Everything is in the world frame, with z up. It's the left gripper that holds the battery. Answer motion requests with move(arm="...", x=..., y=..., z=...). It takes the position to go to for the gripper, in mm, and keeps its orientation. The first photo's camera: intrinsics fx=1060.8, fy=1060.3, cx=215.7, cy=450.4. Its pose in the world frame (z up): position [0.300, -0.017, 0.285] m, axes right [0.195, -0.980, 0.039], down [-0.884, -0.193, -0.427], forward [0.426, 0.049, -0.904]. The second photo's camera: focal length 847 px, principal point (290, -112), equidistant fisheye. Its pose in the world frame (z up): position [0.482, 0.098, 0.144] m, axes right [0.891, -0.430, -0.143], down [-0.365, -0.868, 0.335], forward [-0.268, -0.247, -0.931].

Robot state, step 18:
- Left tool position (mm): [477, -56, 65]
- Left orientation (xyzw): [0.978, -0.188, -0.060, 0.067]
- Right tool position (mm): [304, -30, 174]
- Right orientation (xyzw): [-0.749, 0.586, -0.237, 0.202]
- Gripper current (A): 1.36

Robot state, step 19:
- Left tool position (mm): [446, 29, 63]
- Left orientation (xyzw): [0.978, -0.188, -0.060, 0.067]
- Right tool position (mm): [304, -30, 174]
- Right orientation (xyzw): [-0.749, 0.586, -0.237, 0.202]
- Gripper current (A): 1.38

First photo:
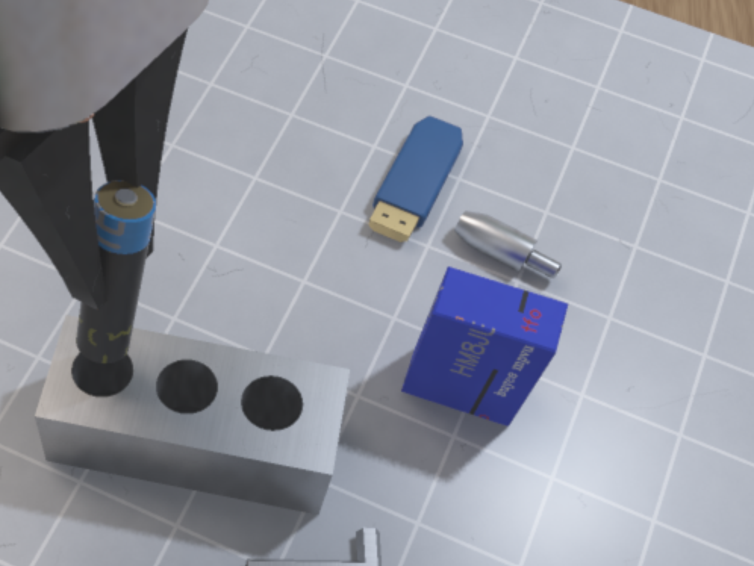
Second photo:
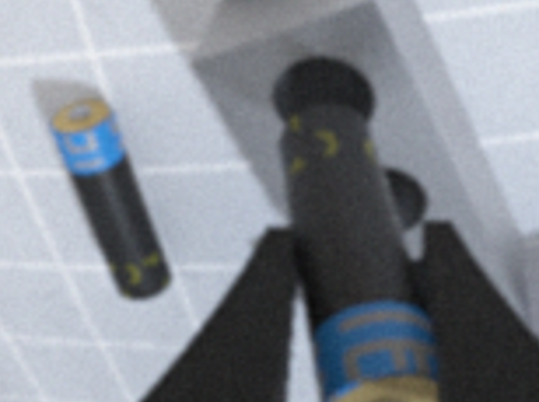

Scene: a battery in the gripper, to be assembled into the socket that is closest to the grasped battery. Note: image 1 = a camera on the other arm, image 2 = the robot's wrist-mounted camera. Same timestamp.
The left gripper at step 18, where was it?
[477, -56, 65]
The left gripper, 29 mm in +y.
move(arm="left", x=446, y=58, z=63)
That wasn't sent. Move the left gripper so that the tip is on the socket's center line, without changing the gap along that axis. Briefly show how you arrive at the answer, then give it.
Now at [446, 29, 63]
Move by [-2, 0, 0]
x: 446 - 2 = 444
y: 29 + 0 = 29
z: 63 + 0 = 63
Answer: move(arm="left", x=444, y=29, z=63)
